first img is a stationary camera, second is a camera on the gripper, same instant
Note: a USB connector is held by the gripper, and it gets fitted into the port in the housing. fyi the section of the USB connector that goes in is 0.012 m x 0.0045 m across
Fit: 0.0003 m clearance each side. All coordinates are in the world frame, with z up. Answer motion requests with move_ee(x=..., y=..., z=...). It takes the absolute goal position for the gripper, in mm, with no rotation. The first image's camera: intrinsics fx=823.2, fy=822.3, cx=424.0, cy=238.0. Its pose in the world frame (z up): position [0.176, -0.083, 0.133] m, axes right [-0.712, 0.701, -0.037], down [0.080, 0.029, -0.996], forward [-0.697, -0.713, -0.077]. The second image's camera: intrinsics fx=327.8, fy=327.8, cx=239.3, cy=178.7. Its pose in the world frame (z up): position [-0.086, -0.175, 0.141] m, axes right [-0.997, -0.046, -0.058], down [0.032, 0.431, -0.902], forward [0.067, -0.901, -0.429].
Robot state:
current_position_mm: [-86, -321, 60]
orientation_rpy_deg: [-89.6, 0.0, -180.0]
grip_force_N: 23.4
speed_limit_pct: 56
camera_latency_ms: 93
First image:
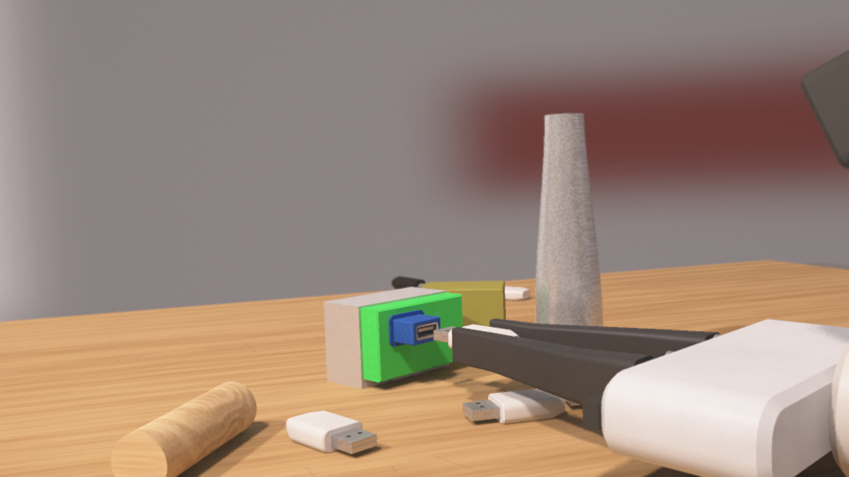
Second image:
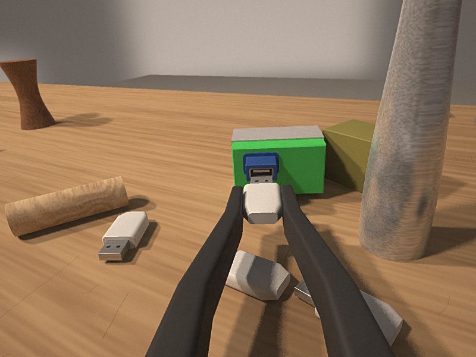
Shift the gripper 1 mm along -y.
move_ee(x=-86, y=-322, z=60)

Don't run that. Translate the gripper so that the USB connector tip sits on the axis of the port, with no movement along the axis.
move_ee(x=-86, y=-321, z=60)

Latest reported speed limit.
56%
